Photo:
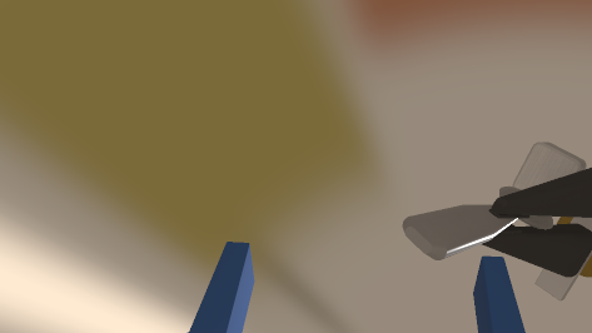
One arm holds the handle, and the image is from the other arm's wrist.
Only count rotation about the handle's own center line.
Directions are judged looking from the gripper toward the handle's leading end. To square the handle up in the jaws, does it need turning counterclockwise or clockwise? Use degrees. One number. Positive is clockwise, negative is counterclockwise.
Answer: 12
